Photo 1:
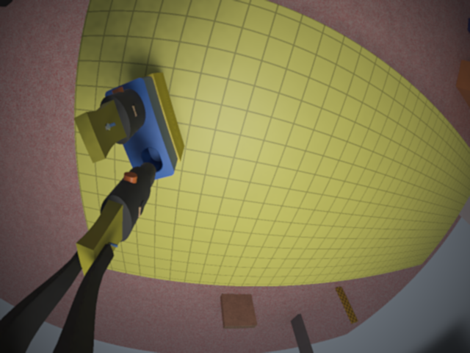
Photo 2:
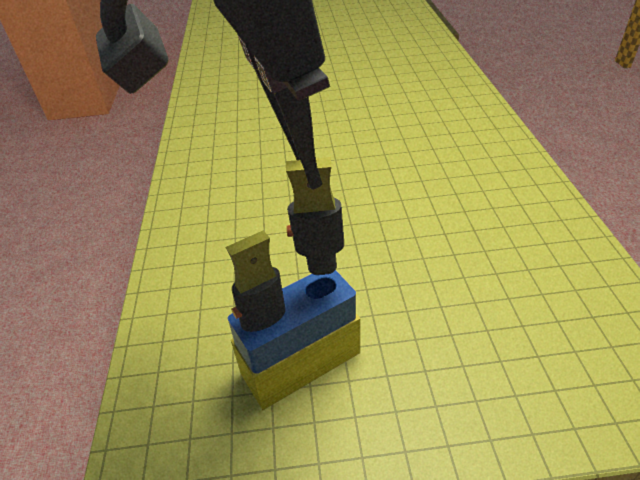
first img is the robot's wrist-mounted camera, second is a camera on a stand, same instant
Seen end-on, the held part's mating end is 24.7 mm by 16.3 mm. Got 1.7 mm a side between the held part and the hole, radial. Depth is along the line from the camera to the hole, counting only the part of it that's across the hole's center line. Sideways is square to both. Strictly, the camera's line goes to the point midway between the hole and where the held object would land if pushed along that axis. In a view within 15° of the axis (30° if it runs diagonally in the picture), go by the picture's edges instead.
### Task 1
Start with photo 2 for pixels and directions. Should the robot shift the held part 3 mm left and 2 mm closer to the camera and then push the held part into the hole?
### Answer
No. Tilt the held part's tail end 2 degrees right and 5 degrees farther from the camera, pivoting on its tip. Twist it 30 degrees counterclockwise, as seen from its tail end. Then make that move, and push it straight in.
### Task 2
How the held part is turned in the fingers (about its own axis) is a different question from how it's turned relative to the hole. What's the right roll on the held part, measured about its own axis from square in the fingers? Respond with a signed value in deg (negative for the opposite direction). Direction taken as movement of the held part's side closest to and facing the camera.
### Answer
-21
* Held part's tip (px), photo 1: x=147, y=173
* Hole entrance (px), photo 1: x=151, y=160
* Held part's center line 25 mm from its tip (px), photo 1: x=138, y=186
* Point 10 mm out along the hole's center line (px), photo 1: x=149, y=164
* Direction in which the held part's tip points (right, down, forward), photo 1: [-0.04, -0.45, 0.89]
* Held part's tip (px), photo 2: x=322, y=267
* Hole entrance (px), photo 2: x=320, y=287
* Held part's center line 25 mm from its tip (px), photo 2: x=319, y=248
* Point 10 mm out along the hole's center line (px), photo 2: x=320, y=279
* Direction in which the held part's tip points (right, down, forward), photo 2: [0.09, 0.66, 0.74]
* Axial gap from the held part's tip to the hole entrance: 23 mm
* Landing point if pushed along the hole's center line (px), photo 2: x=323, y=285
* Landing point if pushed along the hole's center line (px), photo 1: x=152, y=163
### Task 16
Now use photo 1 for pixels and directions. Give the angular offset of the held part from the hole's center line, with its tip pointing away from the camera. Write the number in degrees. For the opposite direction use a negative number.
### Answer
1
